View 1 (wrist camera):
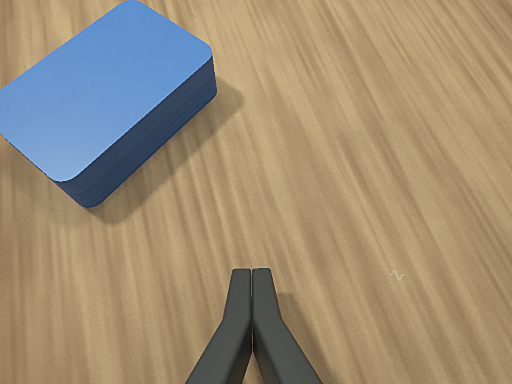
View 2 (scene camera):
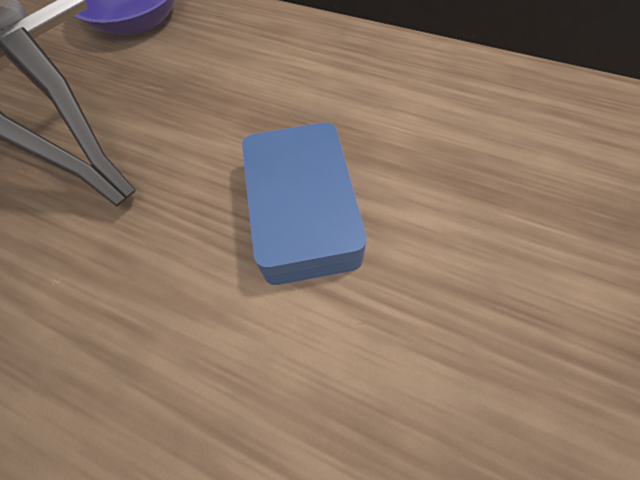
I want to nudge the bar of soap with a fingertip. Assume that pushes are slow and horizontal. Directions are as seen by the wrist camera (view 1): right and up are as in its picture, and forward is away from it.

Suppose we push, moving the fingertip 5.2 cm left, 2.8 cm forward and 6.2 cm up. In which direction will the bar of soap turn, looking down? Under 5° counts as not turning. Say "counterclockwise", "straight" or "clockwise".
straight
